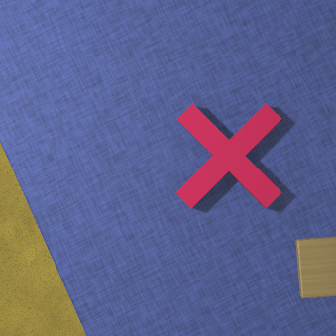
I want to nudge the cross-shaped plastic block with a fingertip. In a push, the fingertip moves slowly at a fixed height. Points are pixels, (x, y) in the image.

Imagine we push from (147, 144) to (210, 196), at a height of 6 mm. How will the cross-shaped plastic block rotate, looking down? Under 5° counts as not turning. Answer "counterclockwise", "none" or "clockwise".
counterclockwise
